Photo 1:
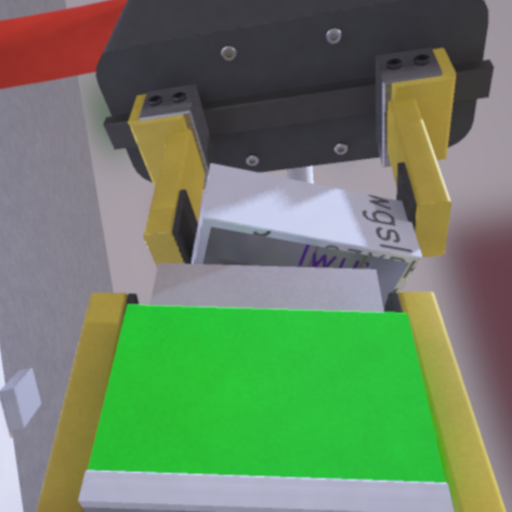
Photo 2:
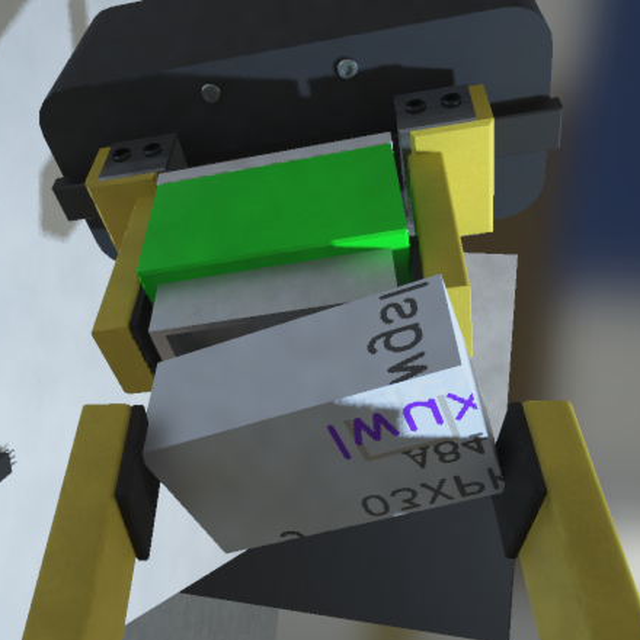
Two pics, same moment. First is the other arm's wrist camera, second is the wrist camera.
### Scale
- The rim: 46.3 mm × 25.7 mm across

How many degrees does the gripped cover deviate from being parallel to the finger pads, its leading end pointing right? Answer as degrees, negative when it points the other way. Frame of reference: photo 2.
1
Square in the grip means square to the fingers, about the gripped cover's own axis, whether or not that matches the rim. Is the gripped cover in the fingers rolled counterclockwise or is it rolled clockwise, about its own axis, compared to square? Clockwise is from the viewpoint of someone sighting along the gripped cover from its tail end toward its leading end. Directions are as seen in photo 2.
counterclockwise
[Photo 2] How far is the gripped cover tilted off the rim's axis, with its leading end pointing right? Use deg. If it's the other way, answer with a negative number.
1
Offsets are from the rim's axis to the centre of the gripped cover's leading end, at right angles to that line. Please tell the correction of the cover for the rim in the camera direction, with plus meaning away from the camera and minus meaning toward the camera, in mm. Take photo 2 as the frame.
+4 mm
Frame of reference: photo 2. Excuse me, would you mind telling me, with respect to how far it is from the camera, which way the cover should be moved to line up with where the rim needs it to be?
Farther from the camera
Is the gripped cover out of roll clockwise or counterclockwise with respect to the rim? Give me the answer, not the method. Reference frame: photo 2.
counterclockwise
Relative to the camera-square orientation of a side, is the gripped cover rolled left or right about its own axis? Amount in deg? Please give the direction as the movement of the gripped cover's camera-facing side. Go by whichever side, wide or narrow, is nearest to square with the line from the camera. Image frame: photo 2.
left, 20°
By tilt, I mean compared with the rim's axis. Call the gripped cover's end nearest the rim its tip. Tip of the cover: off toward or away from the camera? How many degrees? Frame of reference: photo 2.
Away, 3°
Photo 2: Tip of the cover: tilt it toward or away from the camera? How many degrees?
Toward, 3°
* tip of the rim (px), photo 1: (264, 303)
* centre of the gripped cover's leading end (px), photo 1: (296, 284)
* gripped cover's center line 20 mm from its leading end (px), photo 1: (293, 230)
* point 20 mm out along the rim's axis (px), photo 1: (265, 242)
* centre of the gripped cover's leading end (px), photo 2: (324, 379)
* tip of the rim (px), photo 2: (284, 361)
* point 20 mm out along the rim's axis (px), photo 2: (283, 444)
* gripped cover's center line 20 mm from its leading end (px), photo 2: (326, 467)
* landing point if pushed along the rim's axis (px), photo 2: (322, 347)
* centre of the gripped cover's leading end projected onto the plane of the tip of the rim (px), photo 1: (298, 311)
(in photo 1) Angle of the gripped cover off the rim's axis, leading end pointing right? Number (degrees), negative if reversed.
0
